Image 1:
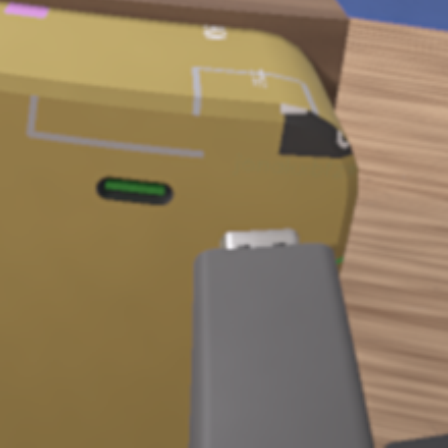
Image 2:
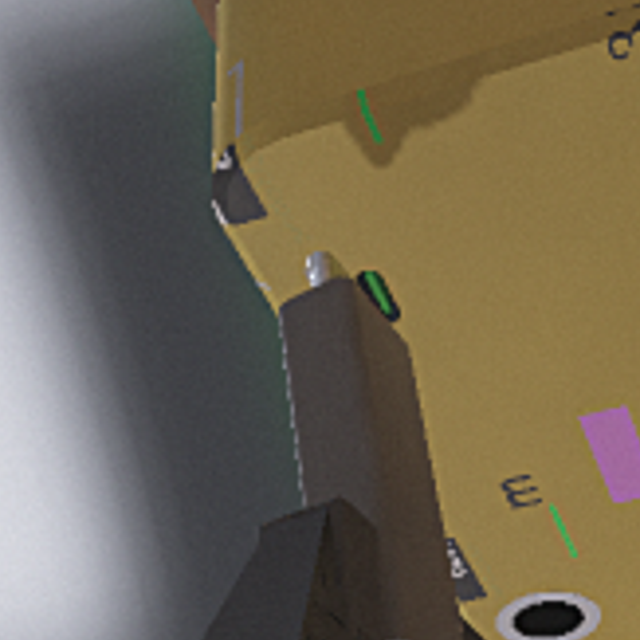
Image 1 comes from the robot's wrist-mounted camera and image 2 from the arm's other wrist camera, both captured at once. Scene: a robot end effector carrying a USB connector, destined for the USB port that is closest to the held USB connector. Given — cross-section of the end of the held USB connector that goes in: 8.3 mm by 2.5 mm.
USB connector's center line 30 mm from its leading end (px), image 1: (277, 433)
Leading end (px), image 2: (336, 275)
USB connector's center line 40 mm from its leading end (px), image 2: (390, 611)

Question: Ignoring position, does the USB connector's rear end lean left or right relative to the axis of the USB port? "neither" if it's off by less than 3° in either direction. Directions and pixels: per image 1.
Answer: neither
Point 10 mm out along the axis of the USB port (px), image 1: (130, 230)
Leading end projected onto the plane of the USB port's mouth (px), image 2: (334, 211)
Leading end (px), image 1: (259, 239)
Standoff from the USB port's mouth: 9 mm

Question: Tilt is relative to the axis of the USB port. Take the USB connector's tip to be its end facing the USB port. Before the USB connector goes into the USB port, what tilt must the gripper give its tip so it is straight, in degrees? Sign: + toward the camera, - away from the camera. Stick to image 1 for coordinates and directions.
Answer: -6°

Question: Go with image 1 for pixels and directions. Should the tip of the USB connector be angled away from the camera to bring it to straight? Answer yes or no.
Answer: yes

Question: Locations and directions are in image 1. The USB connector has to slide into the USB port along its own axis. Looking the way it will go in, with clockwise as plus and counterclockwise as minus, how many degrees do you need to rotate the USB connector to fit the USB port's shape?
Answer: +9°

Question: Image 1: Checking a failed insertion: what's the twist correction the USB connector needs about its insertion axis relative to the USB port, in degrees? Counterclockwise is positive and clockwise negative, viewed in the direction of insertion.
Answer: -9°
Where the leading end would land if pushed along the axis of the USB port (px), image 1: (253, 204)
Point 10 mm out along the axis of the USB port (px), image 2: (381, 368)

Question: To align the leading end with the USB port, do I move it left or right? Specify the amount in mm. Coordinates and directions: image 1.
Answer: Left, 13 mm

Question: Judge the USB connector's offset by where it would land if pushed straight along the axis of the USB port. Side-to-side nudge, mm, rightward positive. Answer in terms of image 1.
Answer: -13 mm
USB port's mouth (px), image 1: (134, 191)
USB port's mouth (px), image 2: (378, 297)
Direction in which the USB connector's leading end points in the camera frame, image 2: [-0.13, -0.80, 0.59]

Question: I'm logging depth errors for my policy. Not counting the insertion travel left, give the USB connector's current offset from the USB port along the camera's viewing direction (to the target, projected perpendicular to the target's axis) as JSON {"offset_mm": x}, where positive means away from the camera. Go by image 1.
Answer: {"offset_mm": 3}

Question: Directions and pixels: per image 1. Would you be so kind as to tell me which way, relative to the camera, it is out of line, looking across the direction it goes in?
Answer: Away from the camera
